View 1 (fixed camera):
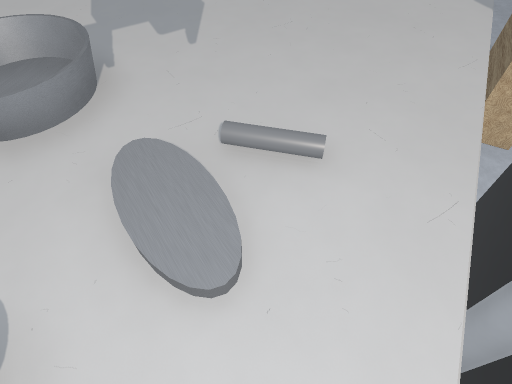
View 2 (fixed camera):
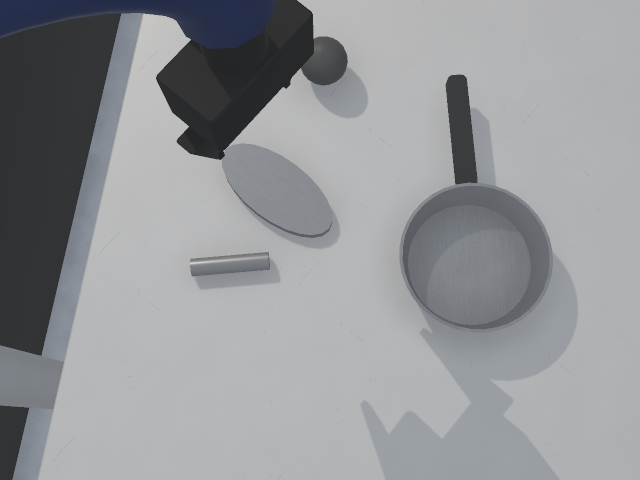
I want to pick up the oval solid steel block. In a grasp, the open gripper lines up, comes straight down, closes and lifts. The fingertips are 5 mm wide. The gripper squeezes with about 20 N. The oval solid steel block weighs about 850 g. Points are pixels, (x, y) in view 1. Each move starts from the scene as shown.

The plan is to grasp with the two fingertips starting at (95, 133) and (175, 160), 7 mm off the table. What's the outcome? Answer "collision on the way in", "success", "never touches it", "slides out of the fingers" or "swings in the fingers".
collision on the way in

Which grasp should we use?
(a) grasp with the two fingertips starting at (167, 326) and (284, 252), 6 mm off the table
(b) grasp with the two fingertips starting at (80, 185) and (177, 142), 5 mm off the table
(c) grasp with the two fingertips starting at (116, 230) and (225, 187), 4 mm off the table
(c)

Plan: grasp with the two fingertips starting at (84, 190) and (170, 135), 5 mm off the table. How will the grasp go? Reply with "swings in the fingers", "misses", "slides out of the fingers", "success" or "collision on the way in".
slides out of the fingers
